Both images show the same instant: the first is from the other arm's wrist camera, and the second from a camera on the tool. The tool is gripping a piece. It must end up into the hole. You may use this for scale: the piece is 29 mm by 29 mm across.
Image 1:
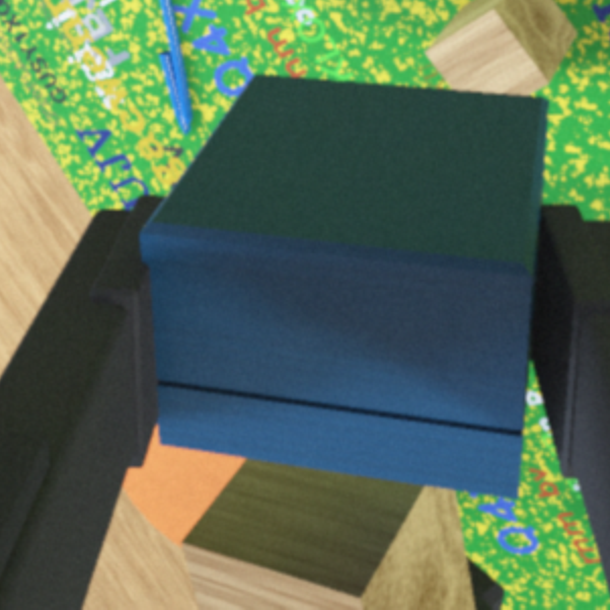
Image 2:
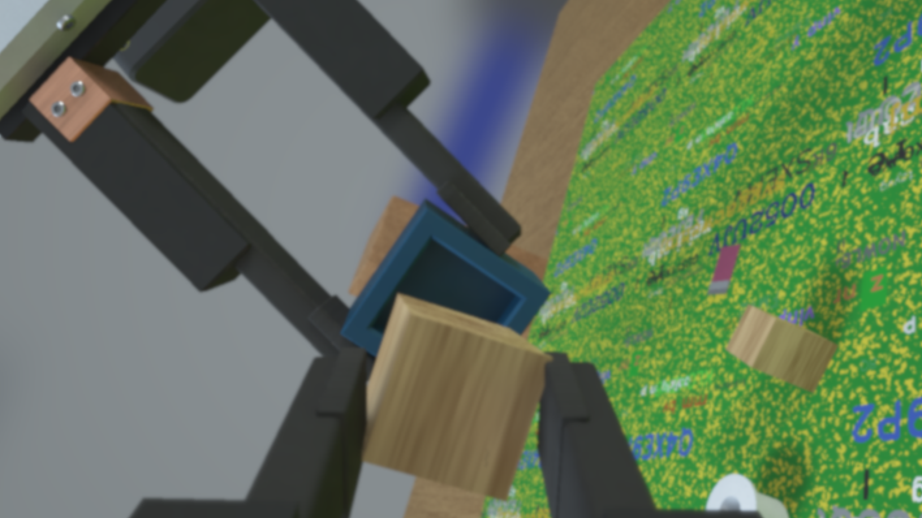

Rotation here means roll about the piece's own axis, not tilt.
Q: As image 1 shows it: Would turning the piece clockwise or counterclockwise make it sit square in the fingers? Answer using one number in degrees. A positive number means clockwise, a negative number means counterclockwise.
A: 17
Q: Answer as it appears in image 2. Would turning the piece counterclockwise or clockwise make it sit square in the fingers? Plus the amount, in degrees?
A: counterclockwise, 17 deg
